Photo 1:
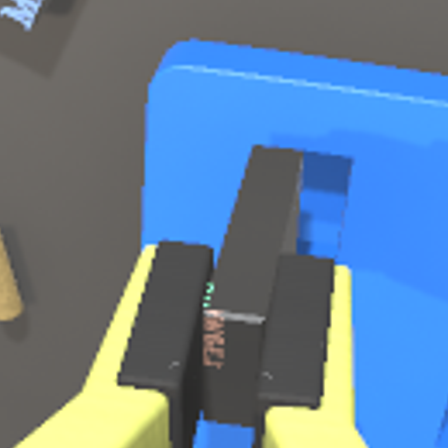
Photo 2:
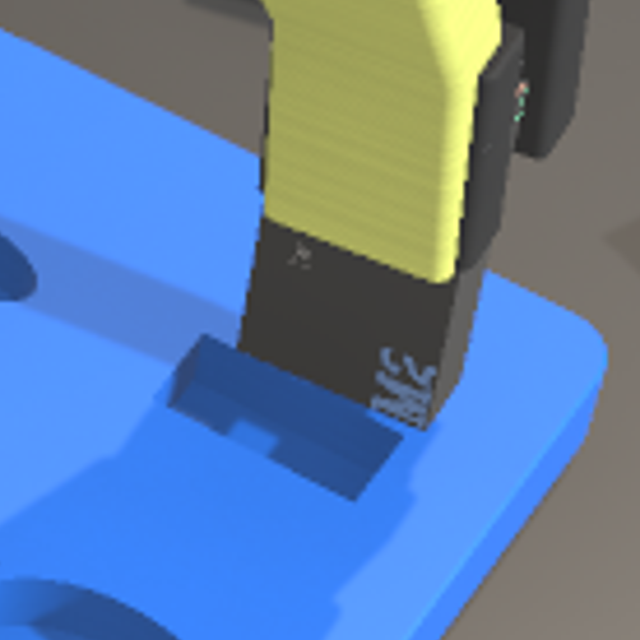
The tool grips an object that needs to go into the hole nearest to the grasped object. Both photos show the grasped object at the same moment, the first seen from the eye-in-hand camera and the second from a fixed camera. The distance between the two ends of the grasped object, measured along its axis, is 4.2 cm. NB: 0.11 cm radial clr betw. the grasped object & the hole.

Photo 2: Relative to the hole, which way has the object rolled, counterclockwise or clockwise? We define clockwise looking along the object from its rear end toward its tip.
Counterclockwise
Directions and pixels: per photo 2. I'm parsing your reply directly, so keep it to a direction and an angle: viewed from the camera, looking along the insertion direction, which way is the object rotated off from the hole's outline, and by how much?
counterclockwise 3°
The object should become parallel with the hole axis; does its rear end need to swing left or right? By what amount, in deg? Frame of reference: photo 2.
Right, 1 deg
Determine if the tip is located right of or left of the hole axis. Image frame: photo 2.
Right
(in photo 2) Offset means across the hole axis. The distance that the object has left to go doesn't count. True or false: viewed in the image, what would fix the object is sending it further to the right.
False
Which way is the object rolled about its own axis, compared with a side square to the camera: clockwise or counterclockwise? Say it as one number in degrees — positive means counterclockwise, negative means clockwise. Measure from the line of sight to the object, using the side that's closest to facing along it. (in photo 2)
-17
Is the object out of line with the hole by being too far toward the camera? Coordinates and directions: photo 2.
No
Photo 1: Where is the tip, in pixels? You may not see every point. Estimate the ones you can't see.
(275, 198)
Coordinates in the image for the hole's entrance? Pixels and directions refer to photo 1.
(313, 210)
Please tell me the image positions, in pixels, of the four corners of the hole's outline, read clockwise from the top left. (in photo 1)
(290, 148), (353, 157), (335, 268), (276, 260)
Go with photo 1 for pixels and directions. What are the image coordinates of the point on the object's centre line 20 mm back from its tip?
(256, 272)
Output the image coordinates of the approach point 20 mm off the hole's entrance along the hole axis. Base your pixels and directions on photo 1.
(303, 281)
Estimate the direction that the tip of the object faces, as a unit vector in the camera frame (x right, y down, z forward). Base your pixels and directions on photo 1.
[0.16, -0.56, 0.81]
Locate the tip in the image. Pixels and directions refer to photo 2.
(347, 368)
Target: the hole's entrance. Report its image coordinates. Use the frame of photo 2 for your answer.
(278, 417)
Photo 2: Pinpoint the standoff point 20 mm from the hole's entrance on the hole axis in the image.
(309, 282)
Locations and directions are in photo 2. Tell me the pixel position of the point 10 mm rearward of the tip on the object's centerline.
(361, 298)
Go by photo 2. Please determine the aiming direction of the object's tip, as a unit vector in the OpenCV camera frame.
[0.00, 0.66, 0.76]
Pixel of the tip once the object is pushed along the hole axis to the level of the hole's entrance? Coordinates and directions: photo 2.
(341, 391)
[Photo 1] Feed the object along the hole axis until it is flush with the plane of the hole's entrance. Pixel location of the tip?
(277, 187)
